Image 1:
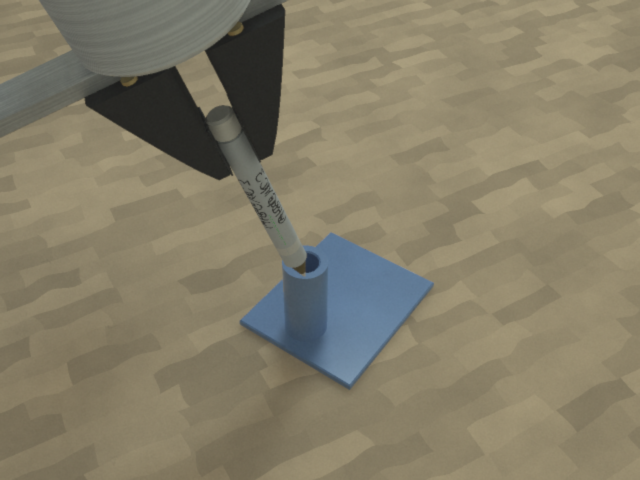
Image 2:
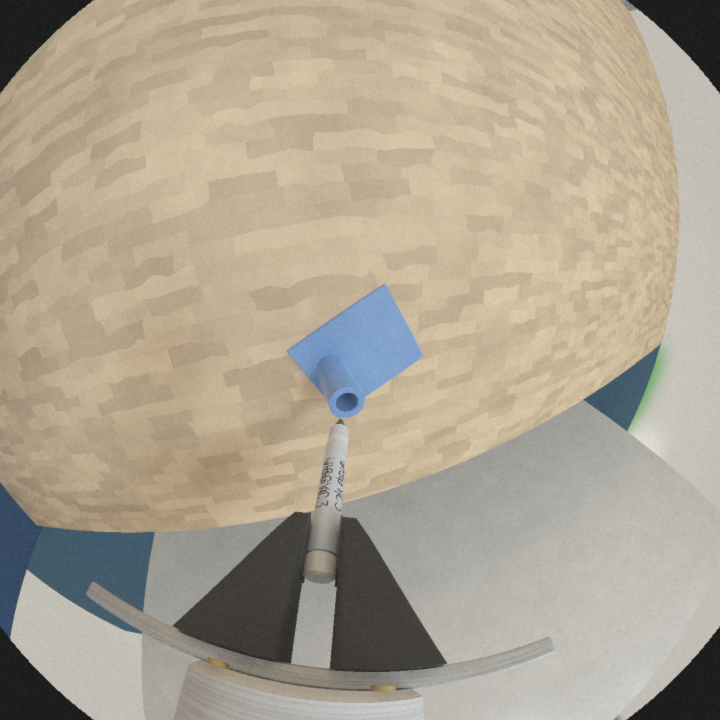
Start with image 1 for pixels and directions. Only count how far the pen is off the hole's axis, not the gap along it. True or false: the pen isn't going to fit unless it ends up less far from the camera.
False
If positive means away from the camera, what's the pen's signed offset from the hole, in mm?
-9.8 mm
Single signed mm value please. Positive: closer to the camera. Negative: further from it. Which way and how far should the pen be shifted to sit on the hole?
-9.8
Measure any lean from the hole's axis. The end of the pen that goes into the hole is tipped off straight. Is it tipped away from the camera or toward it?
away
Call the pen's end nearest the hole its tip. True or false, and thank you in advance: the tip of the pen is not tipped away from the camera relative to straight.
False
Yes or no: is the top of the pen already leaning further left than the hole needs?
yes
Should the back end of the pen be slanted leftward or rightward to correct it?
It should be slanted rightward.
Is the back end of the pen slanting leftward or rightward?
It slants leftward.
